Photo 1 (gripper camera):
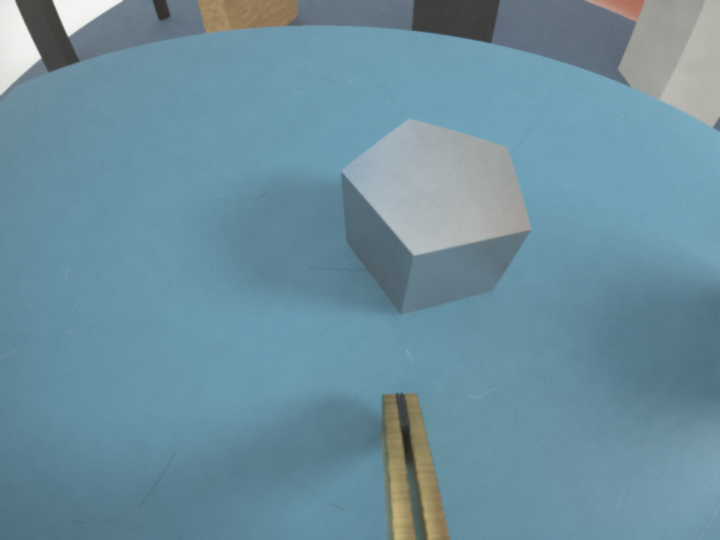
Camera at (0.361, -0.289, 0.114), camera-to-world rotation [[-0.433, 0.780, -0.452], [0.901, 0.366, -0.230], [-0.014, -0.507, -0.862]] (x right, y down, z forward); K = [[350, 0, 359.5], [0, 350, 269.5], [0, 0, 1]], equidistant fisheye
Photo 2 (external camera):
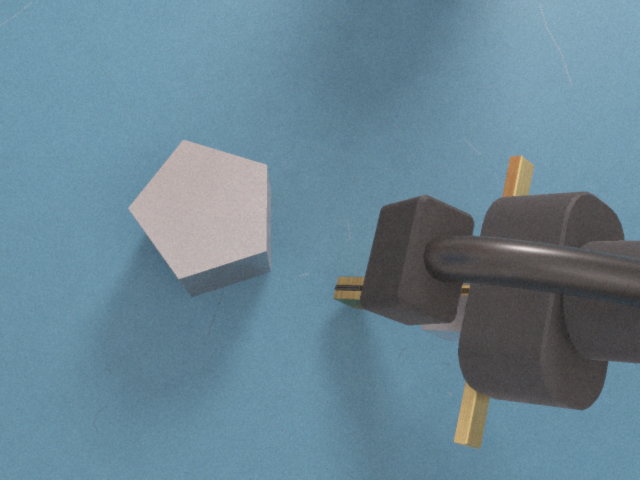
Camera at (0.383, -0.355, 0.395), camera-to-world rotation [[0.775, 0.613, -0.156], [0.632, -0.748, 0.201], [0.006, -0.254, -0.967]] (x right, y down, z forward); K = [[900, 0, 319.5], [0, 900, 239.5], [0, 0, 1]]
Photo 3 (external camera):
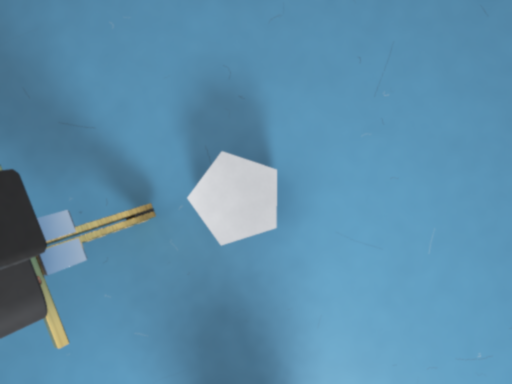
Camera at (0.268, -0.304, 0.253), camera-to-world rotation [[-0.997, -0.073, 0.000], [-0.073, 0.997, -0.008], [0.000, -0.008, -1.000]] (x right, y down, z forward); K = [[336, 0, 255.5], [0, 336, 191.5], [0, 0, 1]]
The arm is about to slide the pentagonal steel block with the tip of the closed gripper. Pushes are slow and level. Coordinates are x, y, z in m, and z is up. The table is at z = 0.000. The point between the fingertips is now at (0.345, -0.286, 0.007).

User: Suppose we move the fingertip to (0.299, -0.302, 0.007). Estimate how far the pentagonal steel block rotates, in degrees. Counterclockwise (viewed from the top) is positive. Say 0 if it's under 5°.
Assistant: -10
